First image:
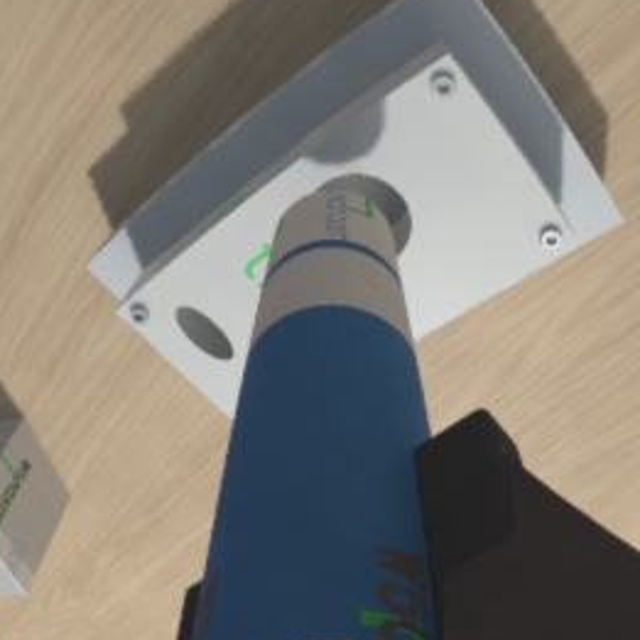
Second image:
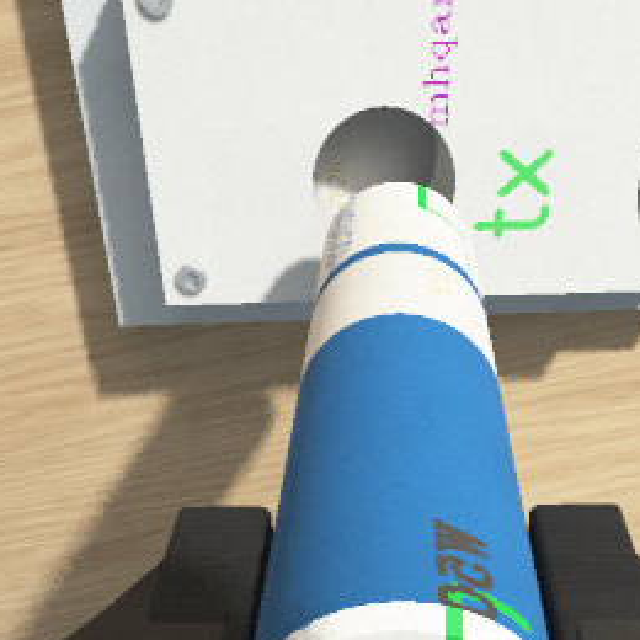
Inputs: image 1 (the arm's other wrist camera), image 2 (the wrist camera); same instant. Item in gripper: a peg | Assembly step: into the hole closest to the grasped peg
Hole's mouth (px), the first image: (357, 224)
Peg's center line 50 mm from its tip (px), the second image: (399, 385)
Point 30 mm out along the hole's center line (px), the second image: (403, 237)
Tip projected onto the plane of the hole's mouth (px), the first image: (341, 206)
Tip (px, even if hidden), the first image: (333, 243)
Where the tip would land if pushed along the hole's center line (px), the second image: (385, 218)
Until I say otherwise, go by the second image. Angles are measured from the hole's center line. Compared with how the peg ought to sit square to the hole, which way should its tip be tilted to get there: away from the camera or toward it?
Toward it
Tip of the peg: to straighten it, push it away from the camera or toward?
Toward
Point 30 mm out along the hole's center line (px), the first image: (348, 280)
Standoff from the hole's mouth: 21.9 mm
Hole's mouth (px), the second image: (384, 185)
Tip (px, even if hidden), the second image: (398, 257)
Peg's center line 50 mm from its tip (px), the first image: (331, 358)
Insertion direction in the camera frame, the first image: [0.09, -0.67, 0.74]
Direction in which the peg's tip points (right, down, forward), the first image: [0.00, -0.61, 0.79]
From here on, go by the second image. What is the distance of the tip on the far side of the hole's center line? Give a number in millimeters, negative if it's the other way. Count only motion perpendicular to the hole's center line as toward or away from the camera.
5.7
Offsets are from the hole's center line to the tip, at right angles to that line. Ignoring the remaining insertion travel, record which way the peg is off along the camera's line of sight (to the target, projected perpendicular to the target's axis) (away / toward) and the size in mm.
Away, 5.7 mm
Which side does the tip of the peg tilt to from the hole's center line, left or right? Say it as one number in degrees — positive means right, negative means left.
6
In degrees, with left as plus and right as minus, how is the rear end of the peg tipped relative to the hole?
+6°
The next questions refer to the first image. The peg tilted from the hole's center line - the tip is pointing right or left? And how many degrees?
Left, 4°
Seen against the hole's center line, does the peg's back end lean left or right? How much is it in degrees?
Right, 4°
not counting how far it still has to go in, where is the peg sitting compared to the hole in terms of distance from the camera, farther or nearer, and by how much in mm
nearer, 3.9 mm
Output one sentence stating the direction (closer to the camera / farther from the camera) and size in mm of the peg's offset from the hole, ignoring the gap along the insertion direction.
The peg is 3.9 mm closer to the camera.
